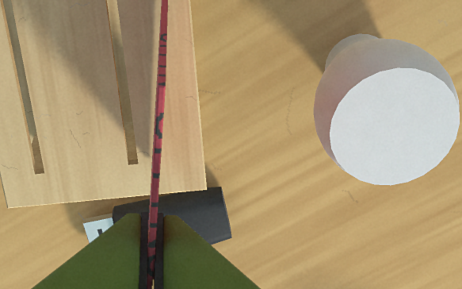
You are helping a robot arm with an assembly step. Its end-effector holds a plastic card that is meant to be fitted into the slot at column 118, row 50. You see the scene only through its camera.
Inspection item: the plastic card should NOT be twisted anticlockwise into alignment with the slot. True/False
False
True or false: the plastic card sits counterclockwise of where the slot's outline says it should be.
False.
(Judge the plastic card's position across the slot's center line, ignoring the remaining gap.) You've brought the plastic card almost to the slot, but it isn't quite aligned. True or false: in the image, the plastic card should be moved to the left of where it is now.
True
